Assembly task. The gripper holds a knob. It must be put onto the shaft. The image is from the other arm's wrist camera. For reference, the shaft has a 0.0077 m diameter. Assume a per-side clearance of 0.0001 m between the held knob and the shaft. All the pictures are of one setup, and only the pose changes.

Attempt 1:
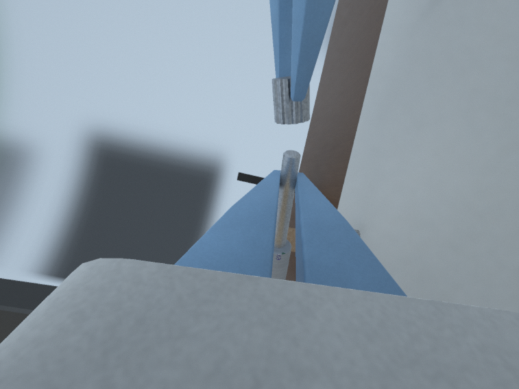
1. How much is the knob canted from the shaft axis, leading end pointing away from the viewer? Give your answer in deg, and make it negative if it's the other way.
-2.5
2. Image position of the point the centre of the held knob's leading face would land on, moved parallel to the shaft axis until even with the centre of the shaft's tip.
(288, 147)

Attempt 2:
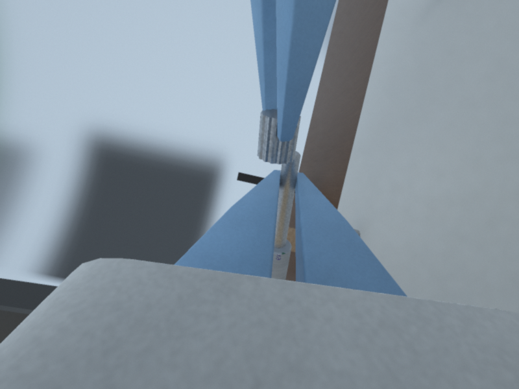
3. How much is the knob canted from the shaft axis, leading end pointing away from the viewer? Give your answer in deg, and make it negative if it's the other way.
0.0
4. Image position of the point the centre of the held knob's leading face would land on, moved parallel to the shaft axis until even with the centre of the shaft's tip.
(275, 159)

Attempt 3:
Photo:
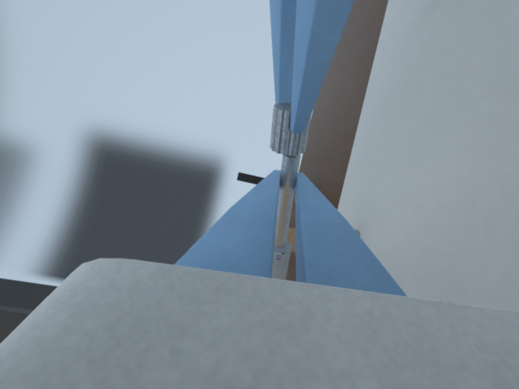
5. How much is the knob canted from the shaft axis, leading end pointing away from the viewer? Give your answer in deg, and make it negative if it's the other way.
0.7
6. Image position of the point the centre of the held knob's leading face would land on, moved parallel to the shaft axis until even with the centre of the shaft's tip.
(286, 155)

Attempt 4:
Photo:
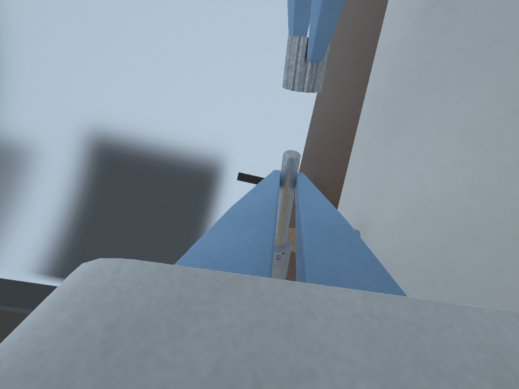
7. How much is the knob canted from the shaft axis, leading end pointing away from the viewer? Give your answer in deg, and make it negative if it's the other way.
-0.2
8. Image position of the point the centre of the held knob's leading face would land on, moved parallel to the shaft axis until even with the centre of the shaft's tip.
(292, 152)

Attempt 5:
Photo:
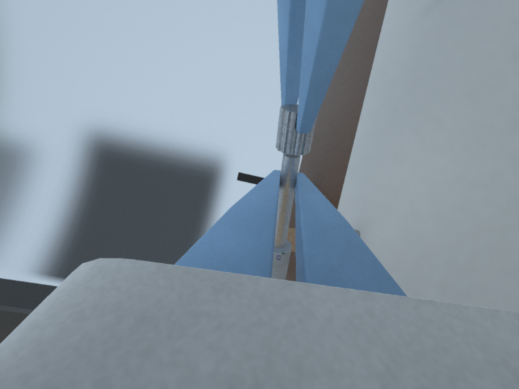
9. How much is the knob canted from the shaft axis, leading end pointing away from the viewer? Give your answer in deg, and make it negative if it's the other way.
0.0
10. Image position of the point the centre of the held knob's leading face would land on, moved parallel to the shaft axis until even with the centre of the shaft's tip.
(292, 152)

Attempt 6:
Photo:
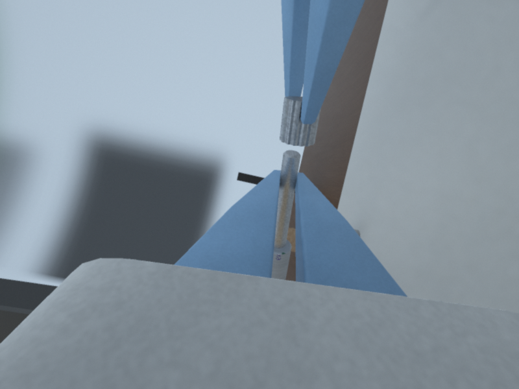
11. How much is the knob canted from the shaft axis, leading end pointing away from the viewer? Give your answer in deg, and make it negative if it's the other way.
-3.1
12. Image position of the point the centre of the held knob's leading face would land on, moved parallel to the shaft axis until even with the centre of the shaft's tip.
(295, 152)

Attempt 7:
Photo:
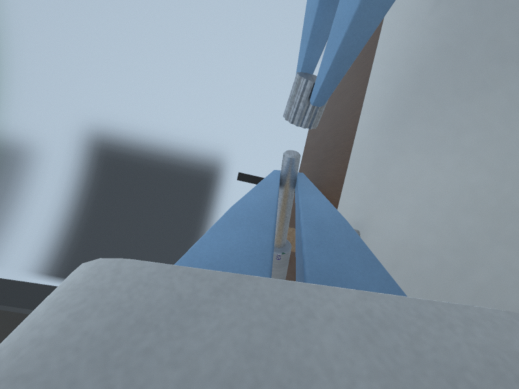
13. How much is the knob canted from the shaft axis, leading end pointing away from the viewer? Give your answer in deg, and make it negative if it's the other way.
3.8
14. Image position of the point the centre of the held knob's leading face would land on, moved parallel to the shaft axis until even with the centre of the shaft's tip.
(295, 151)

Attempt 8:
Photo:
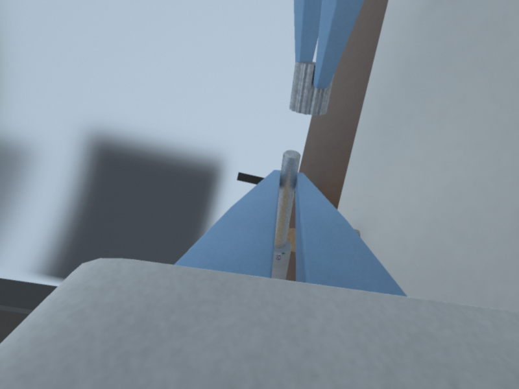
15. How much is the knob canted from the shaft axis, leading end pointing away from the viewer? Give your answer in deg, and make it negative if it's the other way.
0.0
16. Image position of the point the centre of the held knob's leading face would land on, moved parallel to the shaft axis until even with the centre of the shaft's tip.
(300, 152)
